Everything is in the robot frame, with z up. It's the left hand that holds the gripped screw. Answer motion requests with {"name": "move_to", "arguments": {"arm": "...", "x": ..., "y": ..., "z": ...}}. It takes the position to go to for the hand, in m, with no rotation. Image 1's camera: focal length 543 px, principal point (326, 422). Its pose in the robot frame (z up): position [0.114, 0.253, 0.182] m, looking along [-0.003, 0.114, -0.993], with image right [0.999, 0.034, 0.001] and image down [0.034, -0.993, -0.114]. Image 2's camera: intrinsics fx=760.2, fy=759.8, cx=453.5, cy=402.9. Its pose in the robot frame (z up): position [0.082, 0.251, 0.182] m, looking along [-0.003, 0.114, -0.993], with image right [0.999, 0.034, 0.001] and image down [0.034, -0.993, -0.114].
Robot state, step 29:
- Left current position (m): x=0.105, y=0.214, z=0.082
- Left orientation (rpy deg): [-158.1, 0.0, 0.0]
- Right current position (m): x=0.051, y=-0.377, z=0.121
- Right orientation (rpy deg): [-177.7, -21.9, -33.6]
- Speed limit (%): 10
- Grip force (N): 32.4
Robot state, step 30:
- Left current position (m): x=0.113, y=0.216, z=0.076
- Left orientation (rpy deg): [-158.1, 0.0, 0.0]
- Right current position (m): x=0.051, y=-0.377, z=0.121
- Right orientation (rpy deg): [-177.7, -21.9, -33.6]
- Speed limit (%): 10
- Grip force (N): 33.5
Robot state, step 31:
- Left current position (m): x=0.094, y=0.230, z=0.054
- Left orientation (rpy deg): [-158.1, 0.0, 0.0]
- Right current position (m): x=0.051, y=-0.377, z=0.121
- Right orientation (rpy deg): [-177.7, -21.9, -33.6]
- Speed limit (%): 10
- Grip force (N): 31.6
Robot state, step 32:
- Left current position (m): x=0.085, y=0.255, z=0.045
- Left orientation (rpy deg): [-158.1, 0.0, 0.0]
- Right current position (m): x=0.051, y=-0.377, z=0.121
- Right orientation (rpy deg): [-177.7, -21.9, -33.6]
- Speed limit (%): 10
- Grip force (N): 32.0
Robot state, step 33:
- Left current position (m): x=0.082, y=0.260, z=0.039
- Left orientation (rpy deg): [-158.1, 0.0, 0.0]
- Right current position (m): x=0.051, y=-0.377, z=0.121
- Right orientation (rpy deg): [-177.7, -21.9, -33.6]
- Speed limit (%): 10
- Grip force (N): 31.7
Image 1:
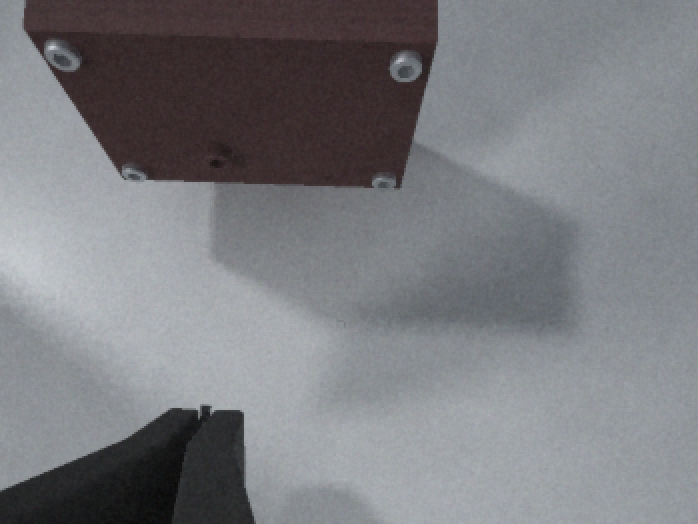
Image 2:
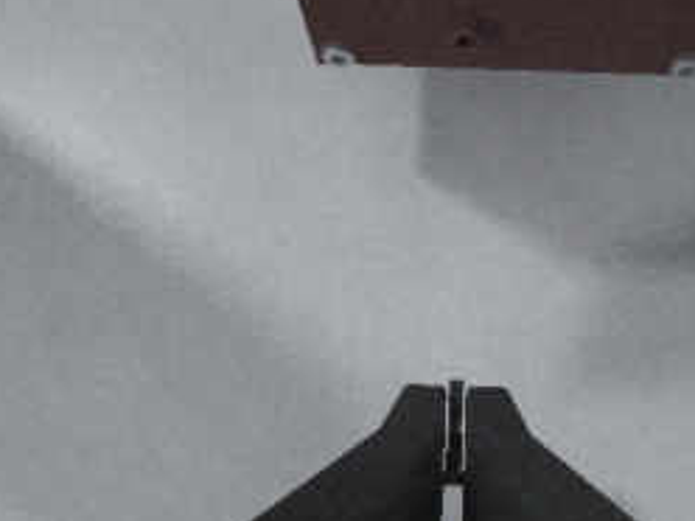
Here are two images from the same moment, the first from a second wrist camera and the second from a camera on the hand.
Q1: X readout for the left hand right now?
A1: 0.082
